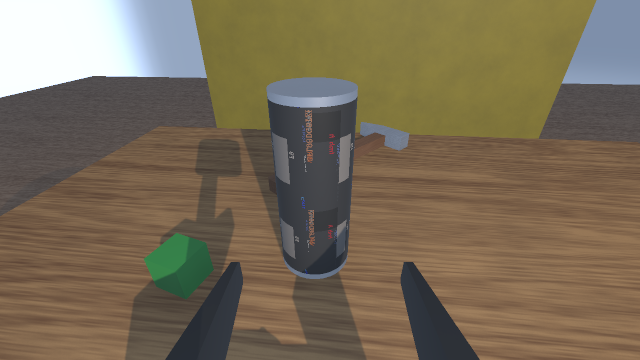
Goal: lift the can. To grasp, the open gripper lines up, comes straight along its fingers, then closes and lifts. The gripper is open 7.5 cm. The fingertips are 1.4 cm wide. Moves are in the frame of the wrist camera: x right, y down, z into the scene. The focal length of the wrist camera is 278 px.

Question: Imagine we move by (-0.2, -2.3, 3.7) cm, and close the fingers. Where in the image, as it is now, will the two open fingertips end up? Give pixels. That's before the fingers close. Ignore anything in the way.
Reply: (255, 211) and (380, 211)

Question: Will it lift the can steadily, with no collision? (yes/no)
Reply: no

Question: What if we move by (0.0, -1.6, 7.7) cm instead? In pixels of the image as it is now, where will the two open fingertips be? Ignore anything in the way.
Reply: (270, 215) and (371, 215)

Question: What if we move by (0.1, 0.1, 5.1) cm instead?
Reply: (265, 247) and (380, 246)
